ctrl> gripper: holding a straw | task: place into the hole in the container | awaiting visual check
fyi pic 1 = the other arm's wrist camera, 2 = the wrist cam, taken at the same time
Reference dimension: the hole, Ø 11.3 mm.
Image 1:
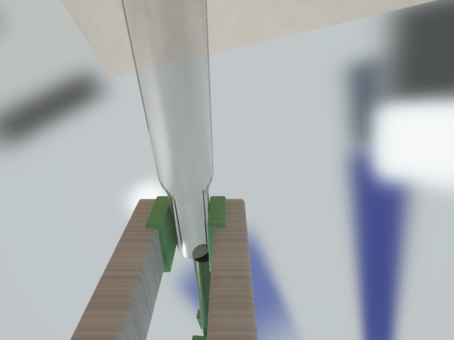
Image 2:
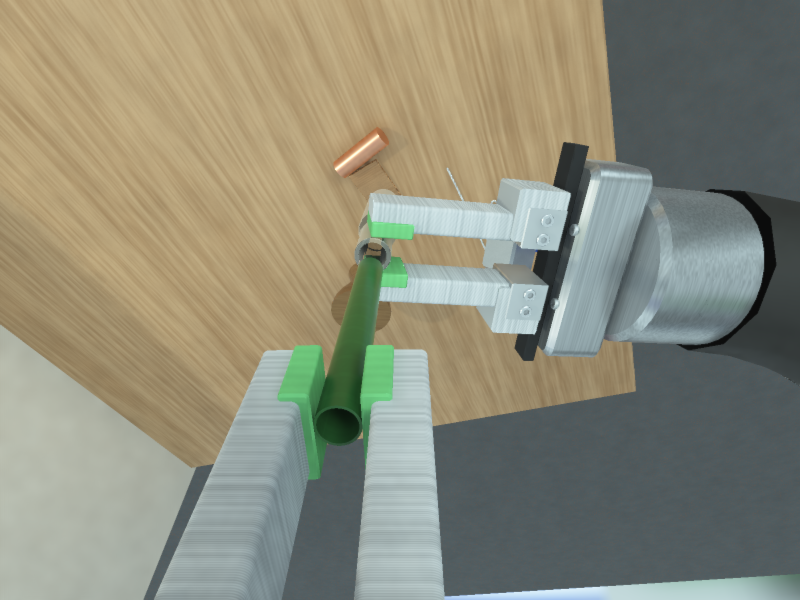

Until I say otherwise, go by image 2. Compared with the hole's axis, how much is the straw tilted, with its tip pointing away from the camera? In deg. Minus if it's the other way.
0
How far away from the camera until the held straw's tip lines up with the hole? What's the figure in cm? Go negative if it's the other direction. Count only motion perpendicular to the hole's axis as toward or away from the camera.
-0.3
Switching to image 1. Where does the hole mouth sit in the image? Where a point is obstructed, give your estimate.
[194, 244]
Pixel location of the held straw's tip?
[203, 253]
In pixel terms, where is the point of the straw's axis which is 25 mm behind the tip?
[206, 282]
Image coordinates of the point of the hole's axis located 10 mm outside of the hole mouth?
[196, 257]
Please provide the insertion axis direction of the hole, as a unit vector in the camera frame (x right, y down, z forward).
[0.00, -0.79, -0.61]
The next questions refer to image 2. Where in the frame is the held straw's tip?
[370, 269]
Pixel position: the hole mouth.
[372, 256]
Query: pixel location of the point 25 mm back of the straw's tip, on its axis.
[365, 293]
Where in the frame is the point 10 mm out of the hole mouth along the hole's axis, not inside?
[371, 263]
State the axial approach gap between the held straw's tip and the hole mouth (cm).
0.7
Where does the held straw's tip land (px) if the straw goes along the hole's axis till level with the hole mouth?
[371, 264]
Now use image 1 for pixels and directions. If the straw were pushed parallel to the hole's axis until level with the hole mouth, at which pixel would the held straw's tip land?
[202, 243]
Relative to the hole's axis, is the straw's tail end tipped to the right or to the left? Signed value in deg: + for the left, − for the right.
0
